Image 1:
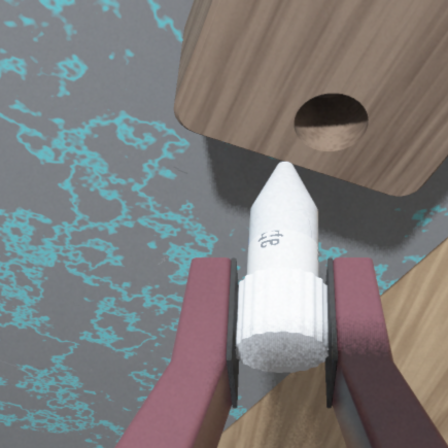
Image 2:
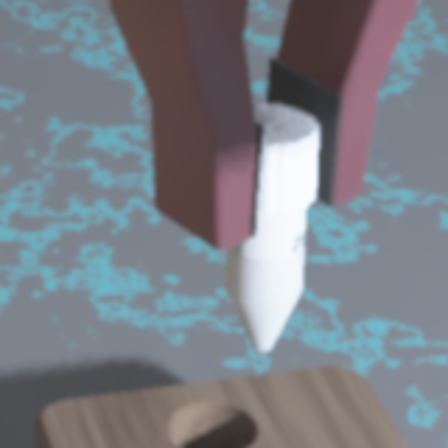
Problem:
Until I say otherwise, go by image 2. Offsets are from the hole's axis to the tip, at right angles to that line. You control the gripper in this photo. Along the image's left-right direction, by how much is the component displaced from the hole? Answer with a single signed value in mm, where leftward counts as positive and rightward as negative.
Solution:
-7.8 mm

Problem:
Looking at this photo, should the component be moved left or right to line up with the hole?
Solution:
It should be moved left.

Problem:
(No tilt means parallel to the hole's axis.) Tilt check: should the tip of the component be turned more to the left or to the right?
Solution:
left

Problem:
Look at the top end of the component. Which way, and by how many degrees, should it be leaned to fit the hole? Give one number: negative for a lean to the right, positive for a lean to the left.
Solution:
-3°

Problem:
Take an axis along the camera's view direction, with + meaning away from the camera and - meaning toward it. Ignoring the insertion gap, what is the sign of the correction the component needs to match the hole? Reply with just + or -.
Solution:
-

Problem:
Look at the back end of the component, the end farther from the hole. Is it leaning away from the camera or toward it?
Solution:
Away

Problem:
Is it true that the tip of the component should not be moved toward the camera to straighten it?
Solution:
Yes
